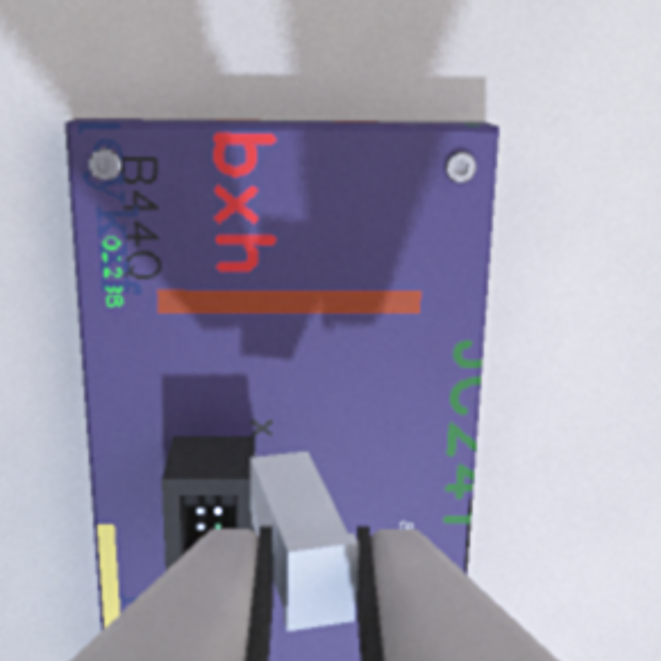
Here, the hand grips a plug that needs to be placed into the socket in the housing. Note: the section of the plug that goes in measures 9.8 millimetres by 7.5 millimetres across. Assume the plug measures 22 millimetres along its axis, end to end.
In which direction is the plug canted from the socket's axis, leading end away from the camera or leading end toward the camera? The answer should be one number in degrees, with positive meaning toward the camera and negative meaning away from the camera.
+9
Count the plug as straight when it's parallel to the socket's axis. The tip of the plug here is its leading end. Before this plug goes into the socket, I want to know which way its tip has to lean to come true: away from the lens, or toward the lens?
Away from the lens
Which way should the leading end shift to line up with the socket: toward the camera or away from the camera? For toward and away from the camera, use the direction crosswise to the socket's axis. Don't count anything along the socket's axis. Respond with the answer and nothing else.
Away
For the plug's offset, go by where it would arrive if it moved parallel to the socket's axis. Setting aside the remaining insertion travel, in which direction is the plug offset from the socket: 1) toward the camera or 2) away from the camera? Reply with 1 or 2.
1
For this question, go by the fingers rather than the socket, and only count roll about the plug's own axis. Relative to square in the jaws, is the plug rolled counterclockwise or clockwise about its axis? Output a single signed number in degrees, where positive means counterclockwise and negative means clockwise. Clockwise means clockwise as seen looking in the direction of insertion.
-1
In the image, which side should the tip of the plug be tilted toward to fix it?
Right
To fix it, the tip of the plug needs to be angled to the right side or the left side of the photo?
It needs to be angled to the right side.
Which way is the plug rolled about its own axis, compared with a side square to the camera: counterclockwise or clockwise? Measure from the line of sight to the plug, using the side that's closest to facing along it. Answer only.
Clockwise
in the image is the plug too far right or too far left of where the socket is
too far right
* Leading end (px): [278, 485]
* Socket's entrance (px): [208, 528]
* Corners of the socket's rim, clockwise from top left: [178, 495], [236, 495], [237, 561], [181, 561]
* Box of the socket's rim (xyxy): [178, 495, 237, 561]
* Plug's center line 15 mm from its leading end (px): [306, 551]
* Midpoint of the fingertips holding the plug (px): [314, 562]
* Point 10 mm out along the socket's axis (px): [204, 560]
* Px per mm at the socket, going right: 7.1
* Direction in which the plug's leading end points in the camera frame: [-0.25, -0.51, 0.82]
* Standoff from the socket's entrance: 0.0088 m
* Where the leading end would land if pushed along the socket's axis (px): [278, 461]
